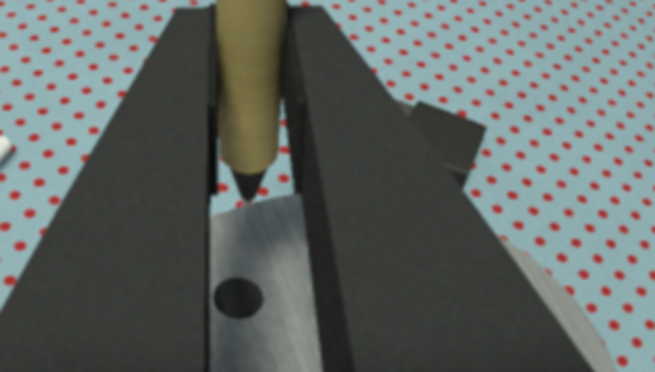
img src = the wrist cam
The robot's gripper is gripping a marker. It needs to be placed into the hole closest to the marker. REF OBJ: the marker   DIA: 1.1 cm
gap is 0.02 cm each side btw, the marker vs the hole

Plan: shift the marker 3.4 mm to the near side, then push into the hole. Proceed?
No. Tilt the marker's top 3 degrees right and 6 degrees to the far side, pivoting on its lower end. Then make that move, and slide it straight in.
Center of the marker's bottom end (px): (248, 207)
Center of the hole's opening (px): (238, 297)
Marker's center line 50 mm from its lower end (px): (251, 28)
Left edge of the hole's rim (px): (212, 294)
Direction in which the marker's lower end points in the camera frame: [0.01, 0.73, 0.68]
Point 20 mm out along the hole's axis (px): (245, 244)
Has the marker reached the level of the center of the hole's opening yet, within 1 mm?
No
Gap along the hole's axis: 27.8 mm
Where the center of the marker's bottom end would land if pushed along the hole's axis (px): (238, 285)
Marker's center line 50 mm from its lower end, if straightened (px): (271, 10)
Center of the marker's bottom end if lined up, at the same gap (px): (248, 220)
